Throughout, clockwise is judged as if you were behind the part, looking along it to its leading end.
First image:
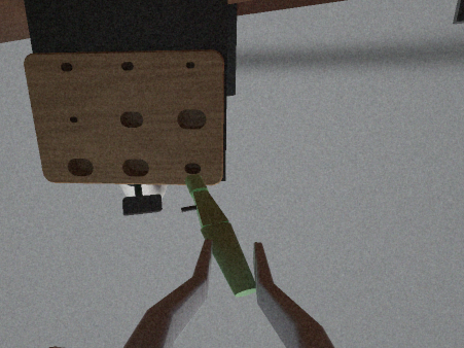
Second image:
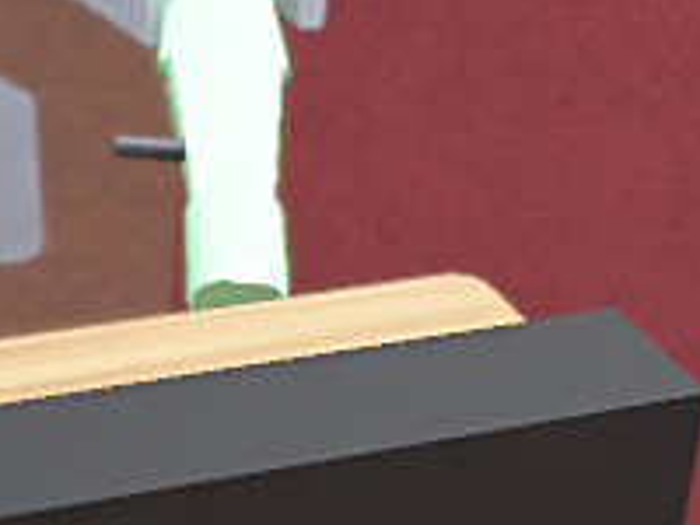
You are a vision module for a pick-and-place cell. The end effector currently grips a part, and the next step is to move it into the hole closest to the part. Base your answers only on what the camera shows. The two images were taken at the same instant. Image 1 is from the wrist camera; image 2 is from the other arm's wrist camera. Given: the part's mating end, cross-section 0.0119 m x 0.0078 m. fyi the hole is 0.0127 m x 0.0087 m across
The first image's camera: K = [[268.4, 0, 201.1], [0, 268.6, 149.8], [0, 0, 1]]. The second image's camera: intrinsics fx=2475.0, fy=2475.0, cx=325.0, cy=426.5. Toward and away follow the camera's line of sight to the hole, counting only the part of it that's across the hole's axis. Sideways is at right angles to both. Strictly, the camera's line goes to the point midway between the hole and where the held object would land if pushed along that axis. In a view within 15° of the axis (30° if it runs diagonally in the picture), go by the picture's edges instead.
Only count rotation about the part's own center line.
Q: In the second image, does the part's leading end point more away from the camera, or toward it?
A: toward

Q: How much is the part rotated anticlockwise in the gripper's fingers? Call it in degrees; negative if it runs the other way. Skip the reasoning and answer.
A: -3
